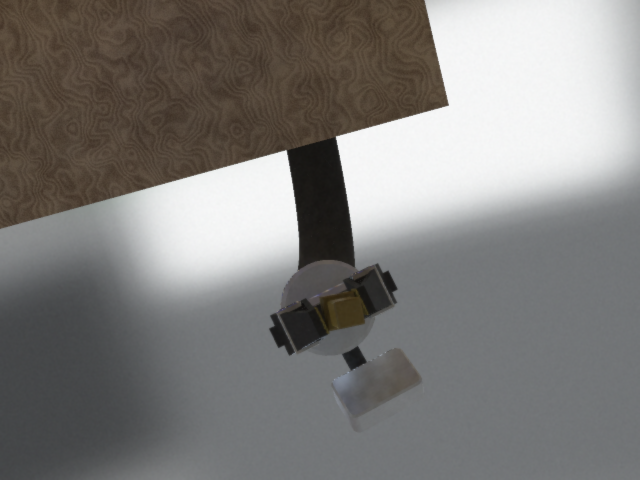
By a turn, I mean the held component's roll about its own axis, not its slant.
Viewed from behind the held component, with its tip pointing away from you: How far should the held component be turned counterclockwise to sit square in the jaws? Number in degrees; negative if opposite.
-14

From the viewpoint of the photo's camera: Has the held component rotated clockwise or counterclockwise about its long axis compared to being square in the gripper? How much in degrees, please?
14° clockwise

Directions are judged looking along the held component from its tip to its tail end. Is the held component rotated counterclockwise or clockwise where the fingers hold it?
Clockwise

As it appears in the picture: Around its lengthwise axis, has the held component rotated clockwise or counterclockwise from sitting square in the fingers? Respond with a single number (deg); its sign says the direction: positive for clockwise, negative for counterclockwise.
14
